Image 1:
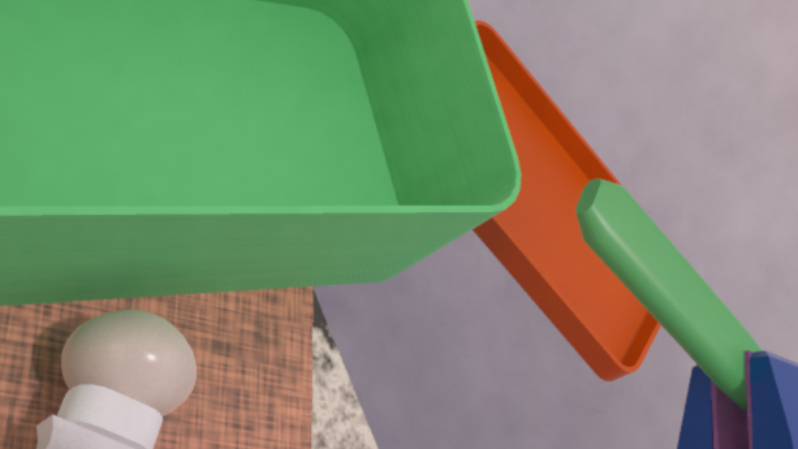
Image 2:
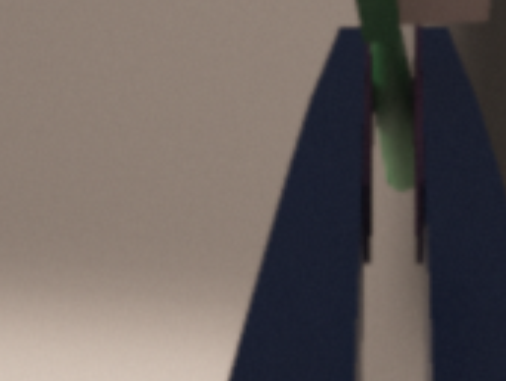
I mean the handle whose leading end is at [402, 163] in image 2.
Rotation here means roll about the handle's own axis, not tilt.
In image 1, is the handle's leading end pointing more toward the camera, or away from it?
Toward

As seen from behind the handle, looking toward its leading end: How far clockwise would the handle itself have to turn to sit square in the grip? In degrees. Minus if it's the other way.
2.3
